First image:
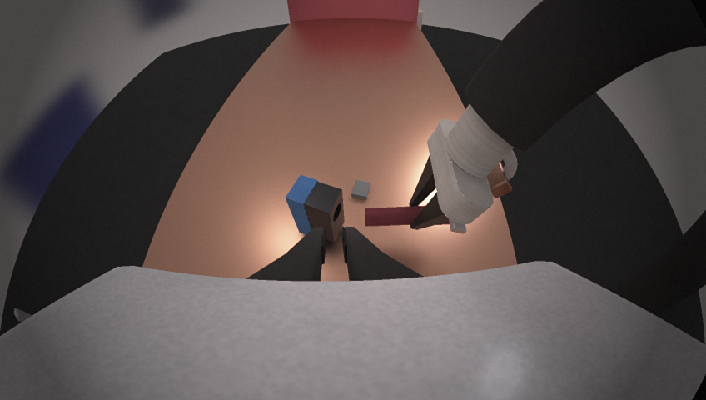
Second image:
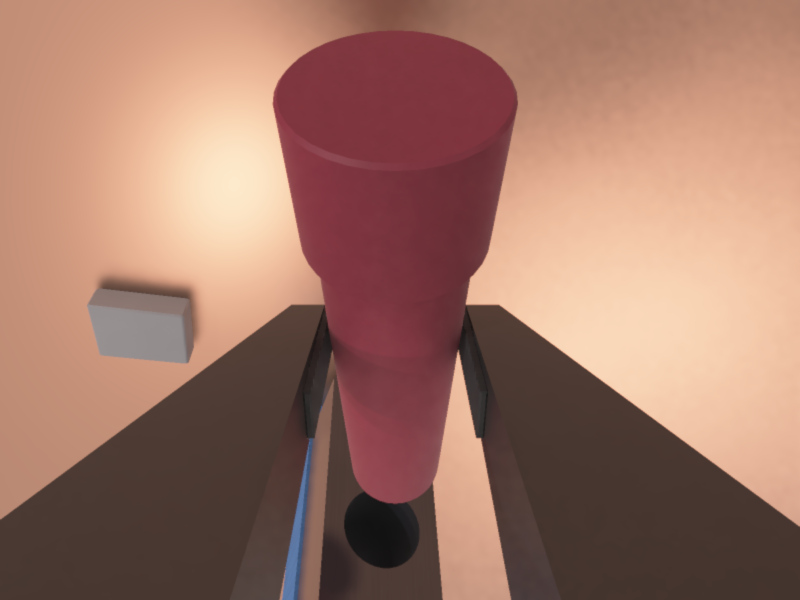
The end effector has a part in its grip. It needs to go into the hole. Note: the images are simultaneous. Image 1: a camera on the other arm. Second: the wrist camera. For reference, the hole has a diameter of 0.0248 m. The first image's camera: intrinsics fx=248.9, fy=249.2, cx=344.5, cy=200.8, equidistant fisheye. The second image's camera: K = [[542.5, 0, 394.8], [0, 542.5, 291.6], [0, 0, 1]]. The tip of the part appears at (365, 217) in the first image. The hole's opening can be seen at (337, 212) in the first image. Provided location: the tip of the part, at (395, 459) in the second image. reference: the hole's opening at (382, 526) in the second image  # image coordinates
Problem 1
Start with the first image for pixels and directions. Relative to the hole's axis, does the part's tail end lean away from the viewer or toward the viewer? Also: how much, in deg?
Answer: Away, 1 degree
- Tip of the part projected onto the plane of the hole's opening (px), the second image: (358, 518)
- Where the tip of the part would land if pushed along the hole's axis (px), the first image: (339, 208)
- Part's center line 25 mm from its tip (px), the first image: (385, 216)
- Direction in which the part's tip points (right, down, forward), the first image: [-0.98, 0.05, 0.21]
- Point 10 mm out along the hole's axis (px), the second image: (392, 512)

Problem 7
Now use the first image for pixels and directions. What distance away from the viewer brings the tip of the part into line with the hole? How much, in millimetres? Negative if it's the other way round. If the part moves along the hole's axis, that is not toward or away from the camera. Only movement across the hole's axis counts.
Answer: -5.2

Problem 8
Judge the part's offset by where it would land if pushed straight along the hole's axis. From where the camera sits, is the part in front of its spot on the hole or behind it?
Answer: behind
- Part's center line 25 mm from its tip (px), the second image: (395, 418)
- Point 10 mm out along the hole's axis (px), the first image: (344, 214)

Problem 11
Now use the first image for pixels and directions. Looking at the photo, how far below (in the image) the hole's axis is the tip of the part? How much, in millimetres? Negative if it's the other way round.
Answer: -6.1
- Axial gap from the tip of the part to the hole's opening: 36.2 mm

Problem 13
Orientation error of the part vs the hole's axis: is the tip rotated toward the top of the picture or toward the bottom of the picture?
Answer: Down

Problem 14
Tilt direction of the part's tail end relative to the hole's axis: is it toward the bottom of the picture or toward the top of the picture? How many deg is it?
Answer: Up, 21 degrees
